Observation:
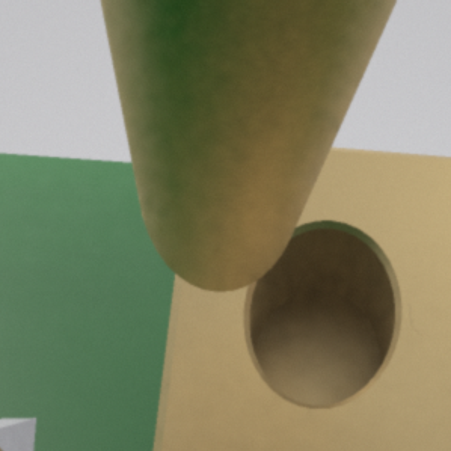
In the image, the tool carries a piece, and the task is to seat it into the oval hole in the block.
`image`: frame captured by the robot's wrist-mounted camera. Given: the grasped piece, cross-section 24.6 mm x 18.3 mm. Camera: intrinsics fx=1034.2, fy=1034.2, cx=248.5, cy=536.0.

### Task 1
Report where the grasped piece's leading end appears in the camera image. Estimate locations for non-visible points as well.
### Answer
[220, 182]

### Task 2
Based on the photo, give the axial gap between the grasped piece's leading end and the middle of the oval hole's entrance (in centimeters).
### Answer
3.9

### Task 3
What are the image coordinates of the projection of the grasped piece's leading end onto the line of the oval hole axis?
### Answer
[338, 174]

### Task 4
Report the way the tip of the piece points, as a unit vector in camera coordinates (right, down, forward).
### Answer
[-0.06, -0.07, 1.00]

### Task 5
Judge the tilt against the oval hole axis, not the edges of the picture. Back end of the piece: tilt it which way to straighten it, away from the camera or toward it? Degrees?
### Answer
Away from the camera, 14.6°

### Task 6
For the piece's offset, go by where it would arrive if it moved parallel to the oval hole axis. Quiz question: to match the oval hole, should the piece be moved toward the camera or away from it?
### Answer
Away from it

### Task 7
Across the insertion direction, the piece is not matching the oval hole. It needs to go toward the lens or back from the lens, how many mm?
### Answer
Back from the lens, 1 mm.

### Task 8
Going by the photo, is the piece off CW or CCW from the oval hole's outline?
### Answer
It's off 5.3° CCW.

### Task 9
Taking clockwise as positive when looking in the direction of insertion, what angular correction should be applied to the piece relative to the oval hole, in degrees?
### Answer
5.3°

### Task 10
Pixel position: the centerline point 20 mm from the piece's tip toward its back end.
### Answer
[226, 123]

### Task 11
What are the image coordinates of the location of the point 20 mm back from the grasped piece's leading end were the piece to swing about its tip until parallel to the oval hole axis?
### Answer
[209, 69]

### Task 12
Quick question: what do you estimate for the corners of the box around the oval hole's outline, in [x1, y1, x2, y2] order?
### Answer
[249, 225, 395, 403]

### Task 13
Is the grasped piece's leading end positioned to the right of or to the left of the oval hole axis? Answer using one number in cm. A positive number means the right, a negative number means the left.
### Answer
-1.3

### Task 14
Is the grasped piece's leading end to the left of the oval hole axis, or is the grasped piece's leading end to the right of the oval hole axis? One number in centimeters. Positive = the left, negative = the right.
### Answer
1.3

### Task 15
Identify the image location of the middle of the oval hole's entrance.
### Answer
[322, 313]

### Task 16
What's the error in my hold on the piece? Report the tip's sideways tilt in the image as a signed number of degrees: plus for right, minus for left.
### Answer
-4.8°
